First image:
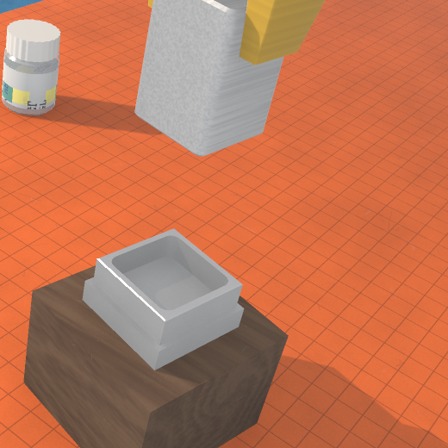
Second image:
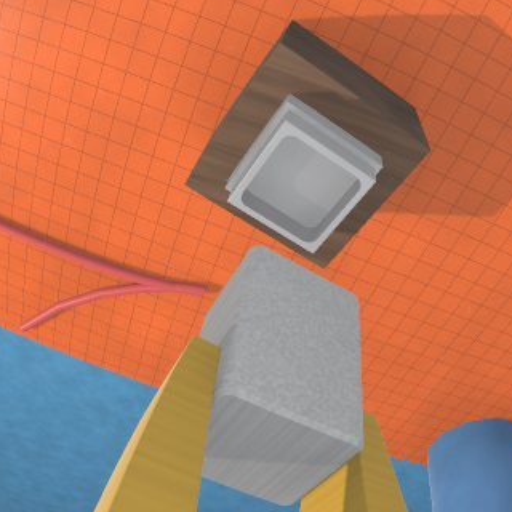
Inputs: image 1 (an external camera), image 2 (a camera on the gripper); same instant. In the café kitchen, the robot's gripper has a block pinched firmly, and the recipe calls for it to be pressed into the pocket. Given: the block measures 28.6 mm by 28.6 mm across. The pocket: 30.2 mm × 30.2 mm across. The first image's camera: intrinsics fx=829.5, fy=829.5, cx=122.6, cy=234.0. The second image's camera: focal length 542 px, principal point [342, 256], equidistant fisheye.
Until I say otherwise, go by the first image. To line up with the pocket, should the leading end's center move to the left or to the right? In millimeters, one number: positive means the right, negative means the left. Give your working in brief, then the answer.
Leading end at [198, 124], pocket at [169, 270]
Gap along the axis ≈ 57.2 mm
Pushed straight in, it lands at [165, 272]
Its miss has a component of 4.0 px to the left
Scale that way ≈ 2.99 px/mm
Offset = 4.0 / 2.99 = 1.3 mm
Final answer: 1.3

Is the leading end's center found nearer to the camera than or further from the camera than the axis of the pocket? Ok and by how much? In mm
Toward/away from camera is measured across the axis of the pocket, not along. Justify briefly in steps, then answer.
The first image: leading end at [198, 124], pocket at [169, 270]
The second image: leading end at [279, 309], pocket at [300, 191]
Let g be the gap along the axis, d the offset away from the first image's camera, and s the offset to the right in the first image
s ≈ -1.3 mm
In the first image it looks 43.8 mm out along the axis: 0.78 g + 0.62 d = 43.8
In the second image it looks 28.3 mm out along the axis: 0.47 g - 0.86 d - 0.2 s = 28.3
Solving: g = 57.2 mm, d = -1.3 mm
Final answer: nearer, 1.3 mm

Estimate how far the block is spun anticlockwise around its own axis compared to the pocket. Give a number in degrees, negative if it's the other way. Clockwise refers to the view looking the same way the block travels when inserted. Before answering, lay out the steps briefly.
Across its leading end, its midline runs from [166, 103] to [231, 145]
Matched to the pocket, that would run from [168, 103] to [230, 145]
So it's rolled about 3° anticlockwise
Final answer: 3

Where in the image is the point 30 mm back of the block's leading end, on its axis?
[219, 28]

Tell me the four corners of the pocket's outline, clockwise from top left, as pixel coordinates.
[107, 259], [173, 233], [232, 281], [166, 313]

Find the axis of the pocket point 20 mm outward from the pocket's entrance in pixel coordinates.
[180, 223]

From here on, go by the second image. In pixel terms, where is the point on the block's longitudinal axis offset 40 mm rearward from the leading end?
[261, 446]

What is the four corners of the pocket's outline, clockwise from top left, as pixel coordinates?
[287, 131], [365, 183], [311, 246], [237, 200]

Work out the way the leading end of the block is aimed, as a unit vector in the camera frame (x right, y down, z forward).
[0.00, -0.57, 0.82]

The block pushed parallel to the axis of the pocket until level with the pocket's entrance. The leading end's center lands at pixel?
[296, 195]

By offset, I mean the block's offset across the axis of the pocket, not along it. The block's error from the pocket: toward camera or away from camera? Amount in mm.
Away from camera, 1.6 mm.

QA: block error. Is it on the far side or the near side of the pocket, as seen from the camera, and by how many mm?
Far side, 1.6 mm
